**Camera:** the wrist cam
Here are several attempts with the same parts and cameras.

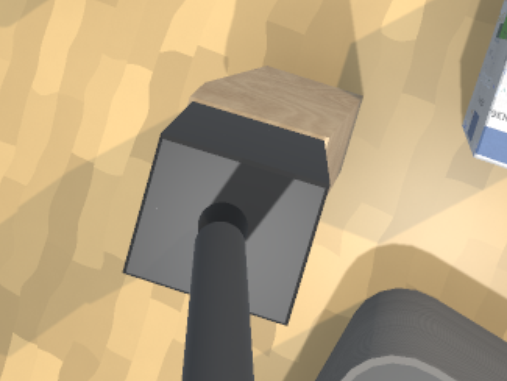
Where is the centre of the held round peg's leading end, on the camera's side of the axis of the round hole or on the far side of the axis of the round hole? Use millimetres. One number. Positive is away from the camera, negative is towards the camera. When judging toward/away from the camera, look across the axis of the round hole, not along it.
1.8
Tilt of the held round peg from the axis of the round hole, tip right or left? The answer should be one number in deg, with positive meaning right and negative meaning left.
-8
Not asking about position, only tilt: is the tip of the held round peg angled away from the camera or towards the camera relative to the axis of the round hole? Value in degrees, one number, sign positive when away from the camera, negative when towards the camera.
-3
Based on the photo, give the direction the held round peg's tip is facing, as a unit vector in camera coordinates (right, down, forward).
[-0.01, -0.16, 0.99]
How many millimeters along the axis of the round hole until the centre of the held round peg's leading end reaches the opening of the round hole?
3.9 mm

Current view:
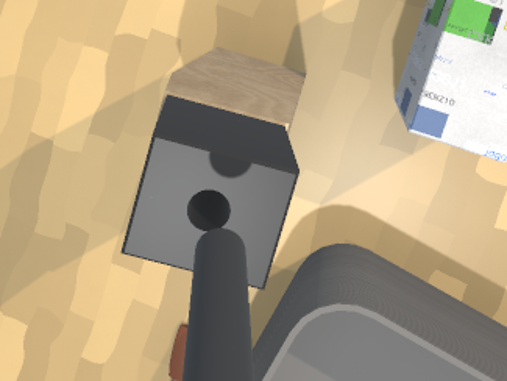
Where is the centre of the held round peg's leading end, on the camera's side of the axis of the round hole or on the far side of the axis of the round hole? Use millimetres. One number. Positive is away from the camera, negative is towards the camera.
-2.6
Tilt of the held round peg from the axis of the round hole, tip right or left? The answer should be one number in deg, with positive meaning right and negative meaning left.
0
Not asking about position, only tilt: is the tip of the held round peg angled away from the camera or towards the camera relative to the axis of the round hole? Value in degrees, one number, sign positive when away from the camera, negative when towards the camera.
0
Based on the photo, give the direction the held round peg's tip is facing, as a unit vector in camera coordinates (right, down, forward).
[-0.01, -0.13, 0.99]
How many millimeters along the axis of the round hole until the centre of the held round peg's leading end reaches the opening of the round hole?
27.0 mm

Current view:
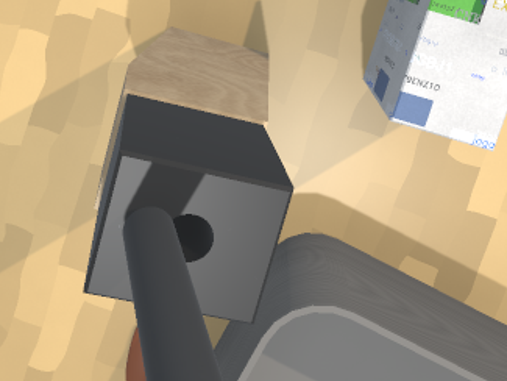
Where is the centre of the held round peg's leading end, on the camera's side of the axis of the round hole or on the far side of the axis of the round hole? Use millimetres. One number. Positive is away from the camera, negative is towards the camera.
-3.6
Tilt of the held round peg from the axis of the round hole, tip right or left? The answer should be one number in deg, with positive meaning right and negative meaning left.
-7
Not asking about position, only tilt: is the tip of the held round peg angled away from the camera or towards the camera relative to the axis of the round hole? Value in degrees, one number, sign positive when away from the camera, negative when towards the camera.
-2
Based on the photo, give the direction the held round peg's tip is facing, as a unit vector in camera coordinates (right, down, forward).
[-0.22, -0.22, 0.95]
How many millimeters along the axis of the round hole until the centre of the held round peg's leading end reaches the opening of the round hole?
1.6 mm

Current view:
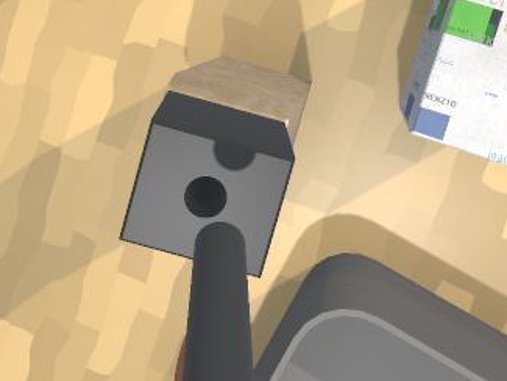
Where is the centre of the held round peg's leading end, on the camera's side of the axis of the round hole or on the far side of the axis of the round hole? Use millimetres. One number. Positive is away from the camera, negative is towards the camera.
-0.8
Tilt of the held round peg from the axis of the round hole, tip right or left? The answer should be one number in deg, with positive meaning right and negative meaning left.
-2
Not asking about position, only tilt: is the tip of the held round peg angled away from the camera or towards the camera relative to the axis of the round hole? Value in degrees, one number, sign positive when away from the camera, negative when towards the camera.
-4
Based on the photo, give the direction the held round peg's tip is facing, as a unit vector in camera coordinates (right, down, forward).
[-0.01, -0.16, 0.99]
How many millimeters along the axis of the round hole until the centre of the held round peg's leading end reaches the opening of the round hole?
29.5 mm
